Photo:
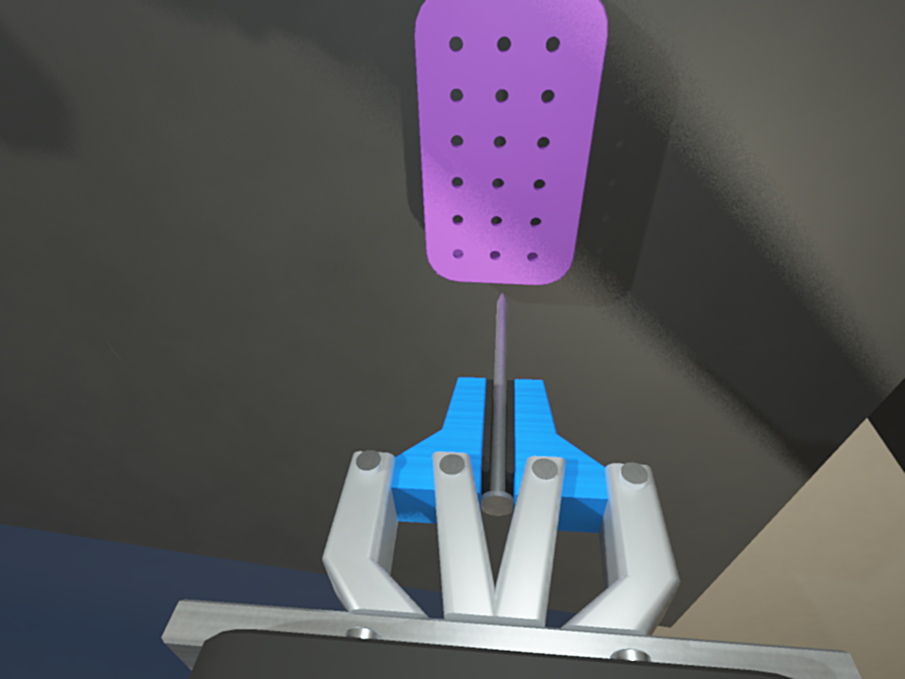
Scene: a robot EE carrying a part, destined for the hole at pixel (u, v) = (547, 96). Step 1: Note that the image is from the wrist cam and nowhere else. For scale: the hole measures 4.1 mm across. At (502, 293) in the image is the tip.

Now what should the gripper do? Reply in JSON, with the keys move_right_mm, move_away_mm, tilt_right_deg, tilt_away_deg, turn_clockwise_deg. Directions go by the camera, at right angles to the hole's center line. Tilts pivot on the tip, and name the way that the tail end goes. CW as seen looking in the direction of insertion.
{"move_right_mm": 13.7, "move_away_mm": -41.8, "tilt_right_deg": -1, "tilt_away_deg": 0, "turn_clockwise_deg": 0}
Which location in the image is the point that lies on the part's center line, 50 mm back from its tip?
(499, 424)
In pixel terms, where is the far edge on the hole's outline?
(547, 103)
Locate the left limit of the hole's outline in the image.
(541, 97)
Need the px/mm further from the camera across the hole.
3.6
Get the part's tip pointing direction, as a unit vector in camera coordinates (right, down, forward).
[0.09, -0.64, 0.77]
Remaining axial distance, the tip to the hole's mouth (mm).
Can't tell exactly from nearly end-on: probably 32 to 50 mm. A look from the side would help.
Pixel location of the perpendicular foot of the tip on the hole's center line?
(554, 146)
